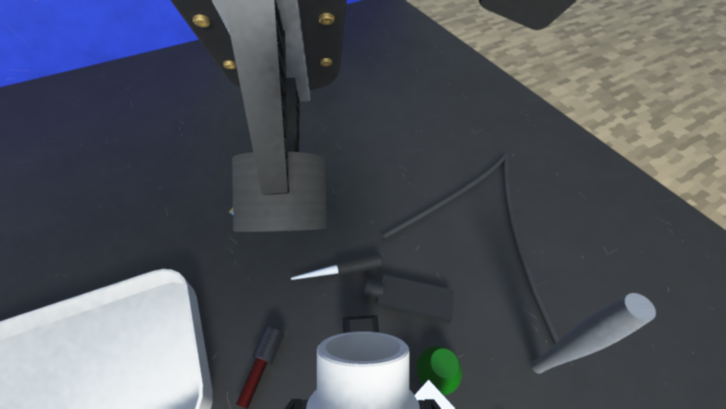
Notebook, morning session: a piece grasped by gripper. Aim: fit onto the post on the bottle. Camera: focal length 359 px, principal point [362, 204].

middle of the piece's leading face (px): [281, 229]
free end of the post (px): [363, 346]
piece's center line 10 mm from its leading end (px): [280, 202]
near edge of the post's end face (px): [368, 364]
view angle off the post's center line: 70°
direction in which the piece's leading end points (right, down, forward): [0.03, 1.00, -0.02]
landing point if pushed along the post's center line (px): [280, 329]
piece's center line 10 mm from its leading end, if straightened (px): [281, 202]
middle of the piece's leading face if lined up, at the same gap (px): [363, 231]

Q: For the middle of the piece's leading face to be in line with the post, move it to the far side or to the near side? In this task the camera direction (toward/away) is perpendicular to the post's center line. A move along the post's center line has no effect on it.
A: near side

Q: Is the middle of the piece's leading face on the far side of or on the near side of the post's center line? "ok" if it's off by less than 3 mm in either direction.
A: far side

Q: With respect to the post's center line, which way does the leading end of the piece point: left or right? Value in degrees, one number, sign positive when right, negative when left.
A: 1

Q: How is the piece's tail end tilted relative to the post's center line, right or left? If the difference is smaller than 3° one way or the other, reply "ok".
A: ok
